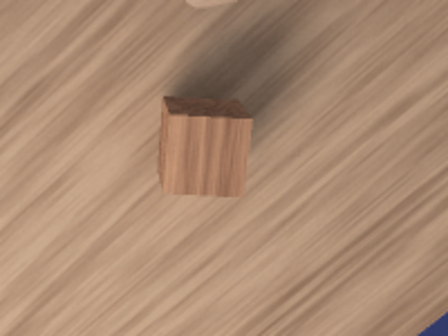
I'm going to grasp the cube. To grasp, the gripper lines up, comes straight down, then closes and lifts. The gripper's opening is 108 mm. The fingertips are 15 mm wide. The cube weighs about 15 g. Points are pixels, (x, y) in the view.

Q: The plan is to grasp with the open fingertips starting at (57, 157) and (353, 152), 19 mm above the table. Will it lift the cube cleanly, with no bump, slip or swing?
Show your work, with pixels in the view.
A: Way in: clear.
The fingers overlap it by 10 mm from their tips.
Width at the pads: 29 mm
Once gripped, the pads press on it head-on.
Weight: about 15 g
Center of mass: (202, 145), 2 mm horizontally from the middle of where it's gripped
The pads can hold that.
Answer: Yes.
